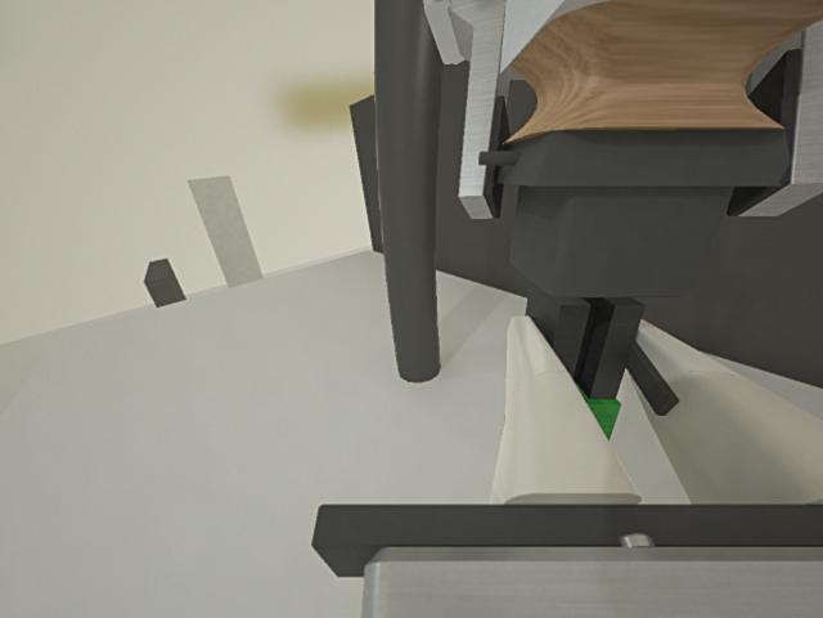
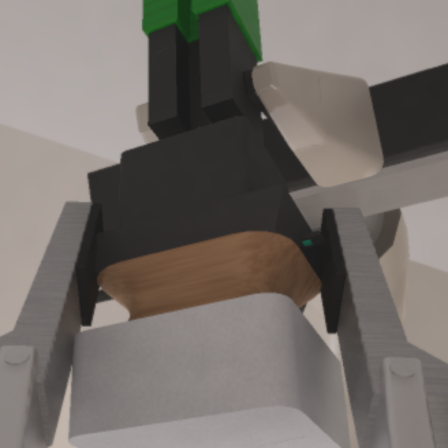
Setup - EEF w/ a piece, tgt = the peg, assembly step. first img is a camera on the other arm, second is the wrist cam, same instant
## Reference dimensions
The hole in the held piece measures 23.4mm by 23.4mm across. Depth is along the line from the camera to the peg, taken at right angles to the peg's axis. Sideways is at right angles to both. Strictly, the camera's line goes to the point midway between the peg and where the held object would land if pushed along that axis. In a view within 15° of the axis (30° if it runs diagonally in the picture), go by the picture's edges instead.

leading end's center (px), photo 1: [586, 275]
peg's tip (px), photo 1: [581, 290]
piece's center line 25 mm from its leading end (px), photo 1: [608, 176]
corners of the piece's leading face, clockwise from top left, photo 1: [507, 260], [611, 260], [699, 297], [549, 297]
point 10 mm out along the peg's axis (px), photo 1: [589, 257]
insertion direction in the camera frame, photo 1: [0.00, 0.92, 0.39]
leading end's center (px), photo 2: [206, 170]
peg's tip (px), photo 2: [207, 138]
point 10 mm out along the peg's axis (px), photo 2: [208, 170]
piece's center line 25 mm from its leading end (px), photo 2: [209, 255]
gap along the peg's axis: 6.1 mm
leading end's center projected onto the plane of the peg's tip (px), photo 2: [205, 151]
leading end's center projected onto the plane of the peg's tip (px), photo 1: [581, 296]
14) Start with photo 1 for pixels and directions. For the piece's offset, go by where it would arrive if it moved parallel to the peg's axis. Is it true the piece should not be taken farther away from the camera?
No
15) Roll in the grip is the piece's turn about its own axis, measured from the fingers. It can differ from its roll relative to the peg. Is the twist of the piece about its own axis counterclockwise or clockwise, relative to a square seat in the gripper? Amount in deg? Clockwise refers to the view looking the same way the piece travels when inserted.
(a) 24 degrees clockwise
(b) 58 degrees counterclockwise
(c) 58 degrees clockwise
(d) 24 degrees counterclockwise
d
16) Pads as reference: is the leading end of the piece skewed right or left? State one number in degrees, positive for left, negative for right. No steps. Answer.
3
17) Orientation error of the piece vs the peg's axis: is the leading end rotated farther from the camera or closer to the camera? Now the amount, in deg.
0 degrees
